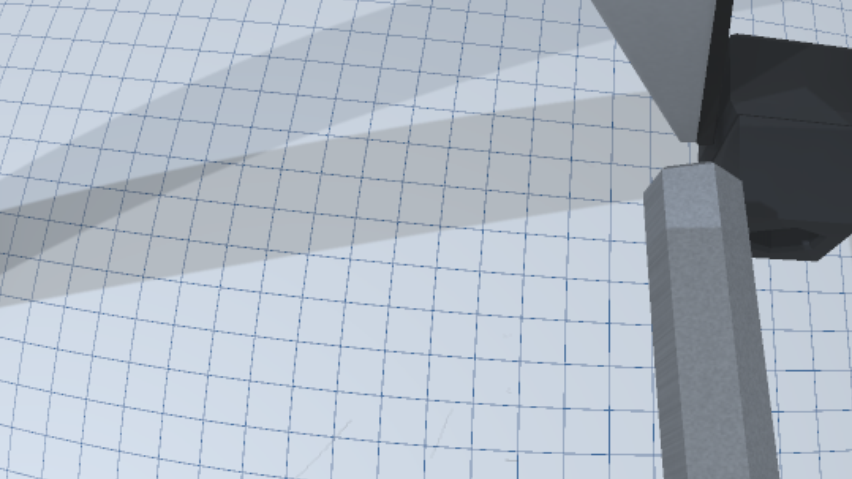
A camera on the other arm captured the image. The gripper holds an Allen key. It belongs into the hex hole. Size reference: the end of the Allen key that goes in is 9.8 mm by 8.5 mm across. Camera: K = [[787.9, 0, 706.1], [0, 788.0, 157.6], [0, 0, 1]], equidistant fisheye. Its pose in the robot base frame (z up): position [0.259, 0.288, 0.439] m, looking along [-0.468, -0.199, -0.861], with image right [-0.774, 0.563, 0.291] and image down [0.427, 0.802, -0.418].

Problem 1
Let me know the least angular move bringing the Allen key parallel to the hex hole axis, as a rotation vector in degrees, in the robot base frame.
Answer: [-7, 5, -3]

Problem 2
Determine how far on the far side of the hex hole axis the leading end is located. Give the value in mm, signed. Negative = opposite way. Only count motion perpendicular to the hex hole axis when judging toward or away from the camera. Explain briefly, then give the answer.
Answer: Leading end at [691, 182], hex hole at [782, 241]
Gap along the axis ≈ 0.8 mm
Pushed straight in, it lands at [691, 174]
Its miss has a component of 66.2 px towards the camera
Scale that way ≈ 2.92 px/mm
Offset = 66.2 / 2.92 = 22.7 mm
So: -22.7

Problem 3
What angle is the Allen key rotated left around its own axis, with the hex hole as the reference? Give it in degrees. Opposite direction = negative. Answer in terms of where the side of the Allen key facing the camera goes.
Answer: -14

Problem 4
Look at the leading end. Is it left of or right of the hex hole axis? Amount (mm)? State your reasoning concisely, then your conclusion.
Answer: Leading end at [691, 182], hex hole at [782, 241]
Gap along the axis ≈ 0.8 mm
Pushed straight in, it lands at [691, 174]
Its miss has a component of 89.1 px left
Scale that way ≈ 8.95 px/mm
Offset = 89.1 / 8.95 = 10.0 mm
So: left, 10.0 mm

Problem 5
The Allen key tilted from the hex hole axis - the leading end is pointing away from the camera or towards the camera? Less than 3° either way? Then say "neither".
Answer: away

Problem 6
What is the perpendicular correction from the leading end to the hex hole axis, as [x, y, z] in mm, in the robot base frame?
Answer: [-14.3, 9.1, -18.1]

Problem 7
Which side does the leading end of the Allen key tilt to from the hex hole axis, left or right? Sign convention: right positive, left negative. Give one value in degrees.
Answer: -6
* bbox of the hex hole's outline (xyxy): [745, 229, 820, 251]
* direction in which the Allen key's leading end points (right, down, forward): [-0.09, -0.86, 0.51]
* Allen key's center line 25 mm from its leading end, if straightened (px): [687, 441]
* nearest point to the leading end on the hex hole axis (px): [782, 247]
